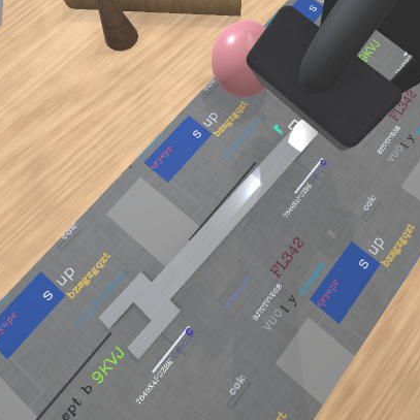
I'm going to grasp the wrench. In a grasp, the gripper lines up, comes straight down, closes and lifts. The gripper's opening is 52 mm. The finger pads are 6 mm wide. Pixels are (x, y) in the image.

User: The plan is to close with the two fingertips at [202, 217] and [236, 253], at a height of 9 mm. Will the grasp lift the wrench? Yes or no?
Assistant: Yes
